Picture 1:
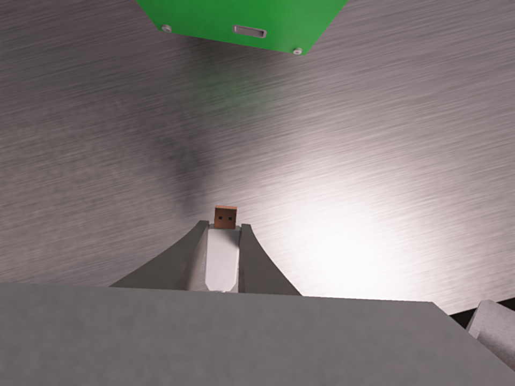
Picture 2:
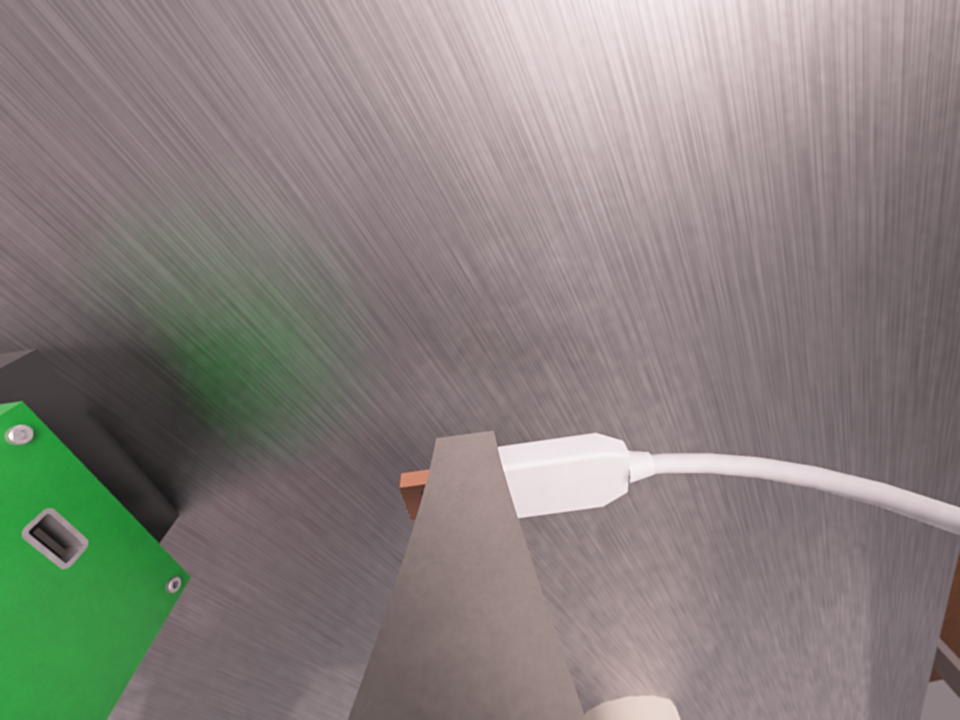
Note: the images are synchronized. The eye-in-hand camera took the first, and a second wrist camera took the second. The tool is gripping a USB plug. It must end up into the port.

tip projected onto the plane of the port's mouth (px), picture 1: x=241, y=32
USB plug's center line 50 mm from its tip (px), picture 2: x=612, y=468
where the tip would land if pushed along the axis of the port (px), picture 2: x=74, y=540
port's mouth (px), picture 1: x=249, y=31
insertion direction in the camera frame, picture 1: [0.12, -0.96, -0.25]
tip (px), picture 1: x=226, y=207
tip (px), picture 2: x=405, y=497
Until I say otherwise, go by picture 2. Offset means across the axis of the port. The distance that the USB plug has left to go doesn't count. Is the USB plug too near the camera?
No
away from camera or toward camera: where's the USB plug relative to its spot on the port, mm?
away from camera, 4 mm
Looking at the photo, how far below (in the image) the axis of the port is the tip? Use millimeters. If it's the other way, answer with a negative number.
1
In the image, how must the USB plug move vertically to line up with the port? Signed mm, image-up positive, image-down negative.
+1 mm
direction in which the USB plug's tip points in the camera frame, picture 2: [-0.99, 0.15, 0.03]
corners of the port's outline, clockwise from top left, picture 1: x=234, y=25, x=264, y=31, x=262, y=36, x=235, y=31
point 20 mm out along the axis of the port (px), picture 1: x=244, y=80
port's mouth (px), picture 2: x=57, y=538
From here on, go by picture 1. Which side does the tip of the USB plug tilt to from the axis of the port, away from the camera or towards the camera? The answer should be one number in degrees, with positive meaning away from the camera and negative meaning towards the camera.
0
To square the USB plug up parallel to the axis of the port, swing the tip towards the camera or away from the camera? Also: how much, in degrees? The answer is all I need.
0°
